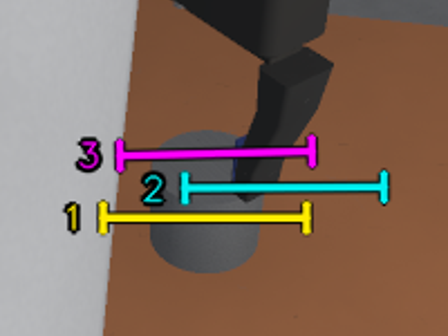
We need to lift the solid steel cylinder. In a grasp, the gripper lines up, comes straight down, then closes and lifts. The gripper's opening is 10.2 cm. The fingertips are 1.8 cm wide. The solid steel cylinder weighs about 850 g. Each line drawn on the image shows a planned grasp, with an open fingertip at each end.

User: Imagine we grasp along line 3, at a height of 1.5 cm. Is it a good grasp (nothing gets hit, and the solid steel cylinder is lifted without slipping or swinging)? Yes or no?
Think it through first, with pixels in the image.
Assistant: Open fingertips: [119, 155] and [312, 151]
Way in: clear.
Between the pads: nothing. They close 1.0 cm to the side of it.
Answer: No
